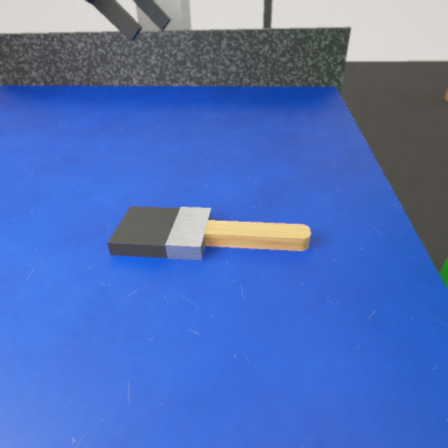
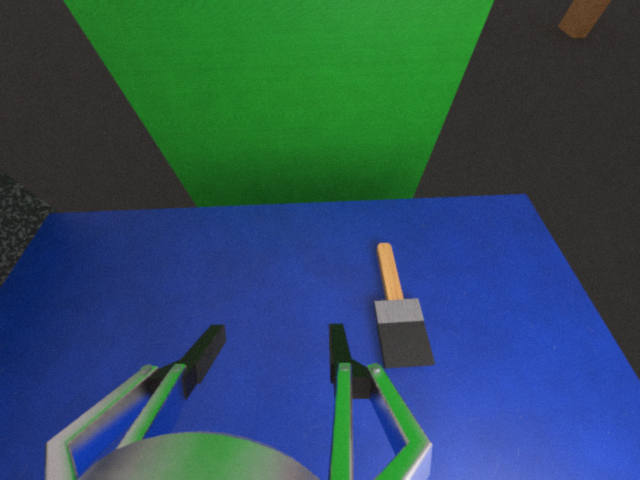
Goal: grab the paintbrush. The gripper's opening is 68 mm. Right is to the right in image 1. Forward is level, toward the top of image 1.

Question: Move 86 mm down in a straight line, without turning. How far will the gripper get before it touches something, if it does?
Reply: All the way
